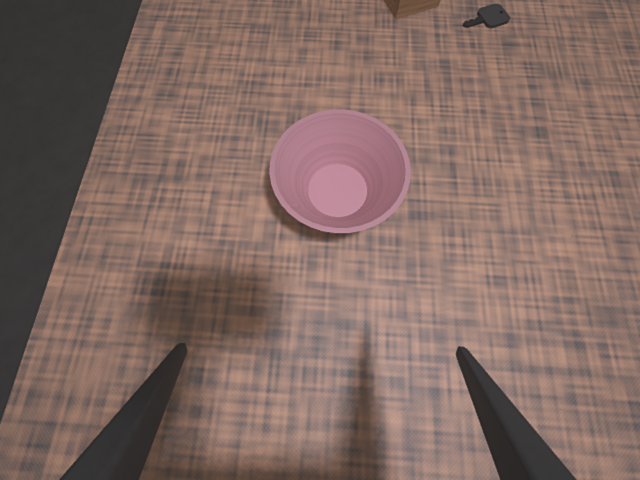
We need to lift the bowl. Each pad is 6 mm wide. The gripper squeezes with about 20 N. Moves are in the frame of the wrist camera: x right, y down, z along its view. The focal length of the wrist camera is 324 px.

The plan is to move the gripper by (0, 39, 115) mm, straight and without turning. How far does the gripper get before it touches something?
About 101 mm

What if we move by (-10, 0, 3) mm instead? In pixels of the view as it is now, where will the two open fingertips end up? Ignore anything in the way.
(164, 344) and (427, 347)

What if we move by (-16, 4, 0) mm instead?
(143, 357) and (413, 360)

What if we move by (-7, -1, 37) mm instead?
(203, 320) and (408, 322)

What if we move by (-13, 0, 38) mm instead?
(192, 321) and (397, 323)

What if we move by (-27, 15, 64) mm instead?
(185, 336) and (361, 338)

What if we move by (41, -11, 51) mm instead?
(303, 293) and (492, 295)

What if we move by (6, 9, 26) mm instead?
(223, 348) and (445, 350)
